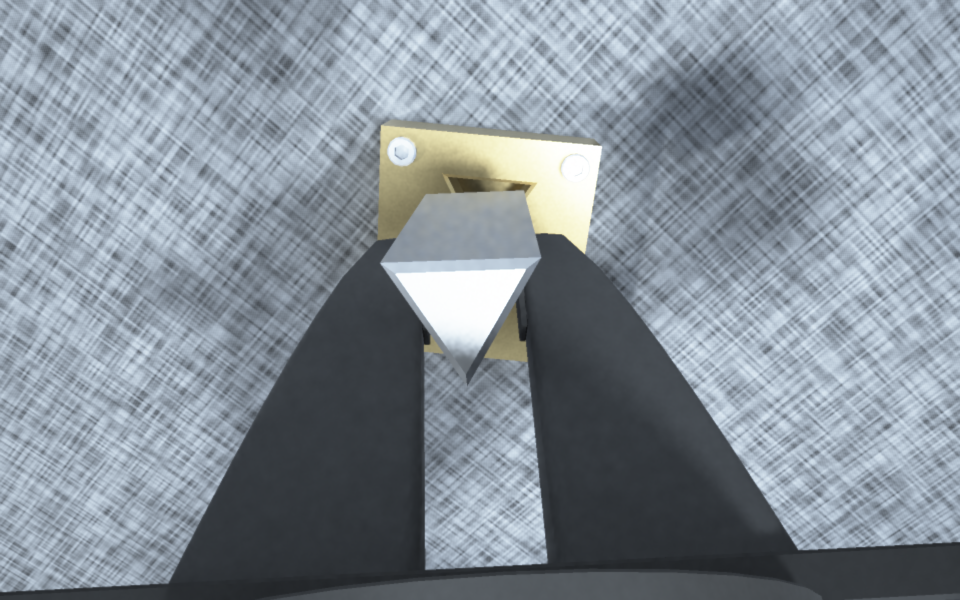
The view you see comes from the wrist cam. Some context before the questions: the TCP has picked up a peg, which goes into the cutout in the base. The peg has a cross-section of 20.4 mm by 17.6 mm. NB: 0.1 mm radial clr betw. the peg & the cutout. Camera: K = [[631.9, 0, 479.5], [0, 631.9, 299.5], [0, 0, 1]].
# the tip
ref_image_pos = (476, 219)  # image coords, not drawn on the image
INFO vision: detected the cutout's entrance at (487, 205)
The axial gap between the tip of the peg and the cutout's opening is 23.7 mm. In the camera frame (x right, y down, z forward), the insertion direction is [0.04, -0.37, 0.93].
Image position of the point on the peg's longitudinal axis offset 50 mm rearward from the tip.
(464, 291)
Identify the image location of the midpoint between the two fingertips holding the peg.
(470, 243)
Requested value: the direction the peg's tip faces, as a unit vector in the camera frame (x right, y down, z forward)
[0.03, -0.32, 0.95]
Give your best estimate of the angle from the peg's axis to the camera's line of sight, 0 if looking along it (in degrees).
11°
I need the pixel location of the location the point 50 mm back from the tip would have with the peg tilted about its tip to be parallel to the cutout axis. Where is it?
(458, 308)
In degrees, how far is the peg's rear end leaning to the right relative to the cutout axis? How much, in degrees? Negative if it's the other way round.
1
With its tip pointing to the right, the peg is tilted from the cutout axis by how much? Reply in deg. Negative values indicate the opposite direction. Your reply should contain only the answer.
-1
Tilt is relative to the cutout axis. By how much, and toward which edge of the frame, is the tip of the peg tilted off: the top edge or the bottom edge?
3° toward the bottom edge
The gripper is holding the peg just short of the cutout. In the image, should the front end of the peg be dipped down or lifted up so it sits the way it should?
up
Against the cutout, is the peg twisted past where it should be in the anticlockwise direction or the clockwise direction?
anticlockwise
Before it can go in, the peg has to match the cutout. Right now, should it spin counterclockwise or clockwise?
clockwise
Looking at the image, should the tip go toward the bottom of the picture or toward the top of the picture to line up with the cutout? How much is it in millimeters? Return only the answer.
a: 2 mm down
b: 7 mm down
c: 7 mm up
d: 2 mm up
a
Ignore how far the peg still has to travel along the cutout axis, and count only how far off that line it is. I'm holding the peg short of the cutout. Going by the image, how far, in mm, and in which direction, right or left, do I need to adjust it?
2 mm, right
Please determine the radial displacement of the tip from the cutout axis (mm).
3 mm
